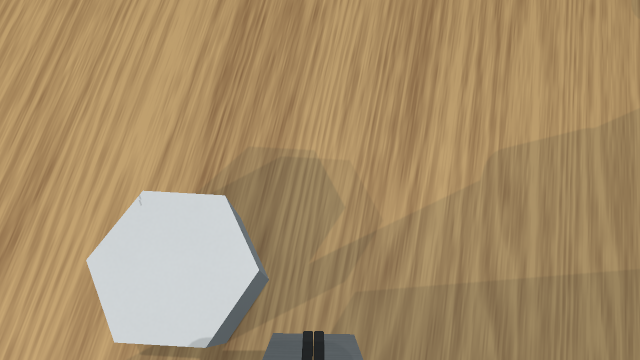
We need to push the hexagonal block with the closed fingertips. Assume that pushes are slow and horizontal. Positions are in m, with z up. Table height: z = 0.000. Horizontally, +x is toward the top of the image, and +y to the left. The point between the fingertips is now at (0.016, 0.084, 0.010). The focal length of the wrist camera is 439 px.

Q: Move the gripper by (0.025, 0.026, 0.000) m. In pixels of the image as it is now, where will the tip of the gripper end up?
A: (216, 255)

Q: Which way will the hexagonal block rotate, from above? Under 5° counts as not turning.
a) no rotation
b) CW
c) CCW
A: c
